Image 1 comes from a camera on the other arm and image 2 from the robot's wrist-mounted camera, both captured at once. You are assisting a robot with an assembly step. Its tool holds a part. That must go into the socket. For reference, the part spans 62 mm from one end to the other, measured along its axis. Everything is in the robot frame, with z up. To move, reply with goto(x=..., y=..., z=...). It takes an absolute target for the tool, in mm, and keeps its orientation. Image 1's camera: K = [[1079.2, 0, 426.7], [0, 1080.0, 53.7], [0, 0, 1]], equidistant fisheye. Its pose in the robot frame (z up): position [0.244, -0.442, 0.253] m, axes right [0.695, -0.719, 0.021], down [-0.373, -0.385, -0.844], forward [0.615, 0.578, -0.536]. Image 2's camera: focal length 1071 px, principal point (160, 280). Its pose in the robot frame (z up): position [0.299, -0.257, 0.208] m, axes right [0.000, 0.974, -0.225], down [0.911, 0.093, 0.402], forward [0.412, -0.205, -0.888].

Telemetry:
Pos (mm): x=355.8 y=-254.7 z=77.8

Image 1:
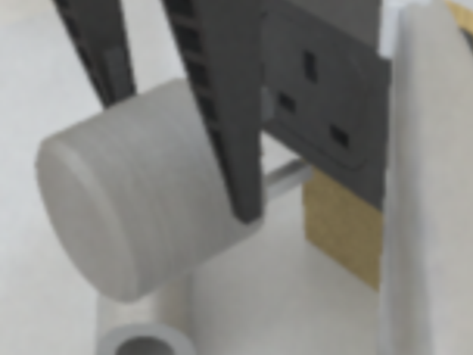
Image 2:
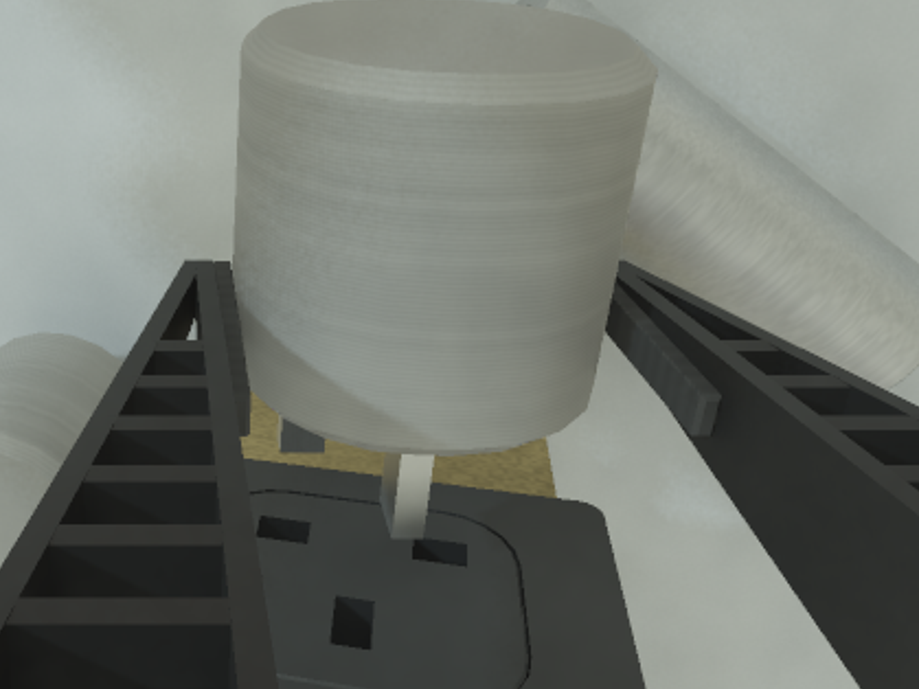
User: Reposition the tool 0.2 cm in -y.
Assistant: goto(x=355.8, y=-256.7, z=77.8)
